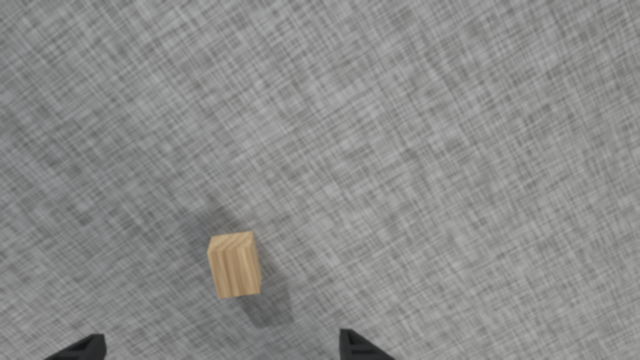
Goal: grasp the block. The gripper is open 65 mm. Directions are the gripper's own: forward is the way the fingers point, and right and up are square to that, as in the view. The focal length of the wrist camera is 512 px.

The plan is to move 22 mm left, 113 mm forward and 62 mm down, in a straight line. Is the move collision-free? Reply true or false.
false

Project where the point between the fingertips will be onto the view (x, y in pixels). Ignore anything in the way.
(213, 287)

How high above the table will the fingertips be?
-6 mm
